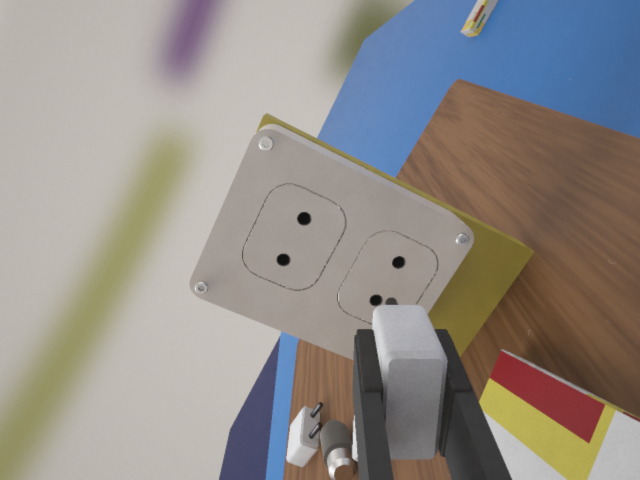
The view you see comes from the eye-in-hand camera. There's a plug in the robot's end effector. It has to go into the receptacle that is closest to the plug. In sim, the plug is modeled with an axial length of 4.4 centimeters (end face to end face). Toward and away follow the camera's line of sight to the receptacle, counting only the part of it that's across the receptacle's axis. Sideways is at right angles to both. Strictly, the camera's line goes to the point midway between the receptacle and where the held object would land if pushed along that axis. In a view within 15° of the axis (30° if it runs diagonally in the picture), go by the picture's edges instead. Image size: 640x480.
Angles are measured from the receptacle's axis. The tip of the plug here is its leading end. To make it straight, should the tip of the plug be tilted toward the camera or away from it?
The tip should be tilted 3° toward the camera.
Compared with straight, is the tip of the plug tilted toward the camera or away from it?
The tip is tilted 3° away from the camera.
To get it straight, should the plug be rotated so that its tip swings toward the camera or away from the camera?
Toward the camera
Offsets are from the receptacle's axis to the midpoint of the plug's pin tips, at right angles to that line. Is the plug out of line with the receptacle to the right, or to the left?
left
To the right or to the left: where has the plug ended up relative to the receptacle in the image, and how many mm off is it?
To the left, 5.0 mm
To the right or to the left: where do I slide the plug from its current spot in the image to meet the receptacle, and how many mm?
To the right, 5.0 mm
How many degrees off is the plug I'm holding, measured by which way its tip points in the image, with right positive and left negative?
2°
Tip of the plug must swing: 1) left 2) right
1
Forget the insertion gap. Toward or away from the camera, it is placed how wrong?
Too far away from the camera
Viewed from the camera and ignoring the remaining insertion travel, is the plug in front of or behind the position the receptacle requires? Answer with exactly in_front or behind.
behind
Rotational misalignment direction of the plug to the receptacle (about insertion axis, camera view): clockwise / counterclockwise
counterclockwise
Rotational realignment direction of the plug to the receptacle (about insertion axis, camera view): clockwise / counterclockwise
clockwise
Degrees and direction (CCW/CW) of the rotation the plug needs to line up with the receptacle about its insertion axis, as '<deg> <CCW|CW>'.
27 CW
